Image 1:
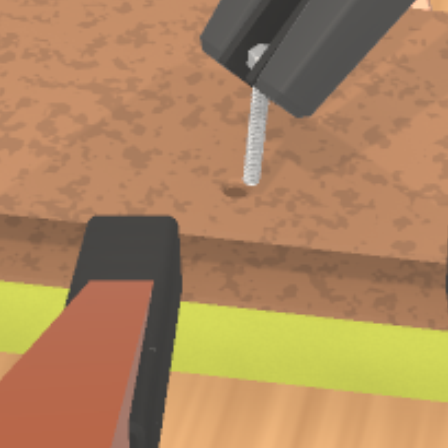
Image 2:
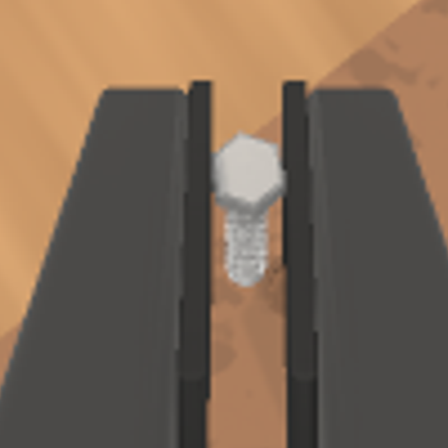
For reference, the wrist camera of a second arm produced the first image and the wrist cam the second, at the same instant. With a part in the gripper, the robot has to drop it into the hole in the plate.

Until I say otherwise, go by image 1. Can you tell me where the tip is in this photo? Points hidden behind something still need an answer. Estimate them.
[251, 180]

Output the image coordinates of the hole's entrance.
[235, 187]

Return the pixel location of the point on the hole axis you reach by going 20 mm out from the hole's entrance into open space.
[239, 99]

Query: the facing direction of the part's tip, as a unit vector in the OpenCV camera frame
[-0.11, 0.78, 0.62]

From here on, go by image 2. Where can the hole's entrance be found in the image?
[296, 285]

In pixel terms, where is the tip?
[246, 267]

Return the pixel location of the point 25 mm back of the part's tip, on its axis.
[247, 177]

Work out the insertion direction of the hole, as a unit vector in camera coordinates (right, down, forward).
[-0.02, 0.44, 0.90]

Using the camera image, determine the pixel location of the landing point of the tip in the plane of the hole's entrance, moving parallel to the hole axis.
[246, 285]

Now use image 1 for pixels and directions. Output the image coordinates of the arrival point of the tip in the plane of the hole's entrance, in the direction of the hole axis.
[250, 199]

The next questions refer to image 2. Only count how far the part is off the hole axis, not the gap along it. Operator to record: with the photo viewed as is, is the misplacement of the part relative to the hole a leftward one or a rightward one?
Leftward

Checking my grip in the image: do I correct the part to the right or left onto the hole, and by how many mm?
Right, 4 mm

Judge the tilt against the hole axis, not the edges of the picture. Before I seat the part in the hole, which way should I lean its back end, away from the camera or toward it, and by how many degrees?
Away from the camera, by 4 degrees.

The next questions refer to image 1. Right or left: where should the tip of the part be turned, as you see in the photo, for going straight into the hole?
right

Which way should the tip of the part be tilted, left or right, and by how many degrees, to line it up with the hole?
Right, 2 degrees

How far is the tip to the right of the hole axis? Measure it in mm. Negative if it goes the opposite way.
3

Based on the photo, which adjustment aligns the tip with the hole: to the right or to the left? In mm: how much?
Left, 3 mm
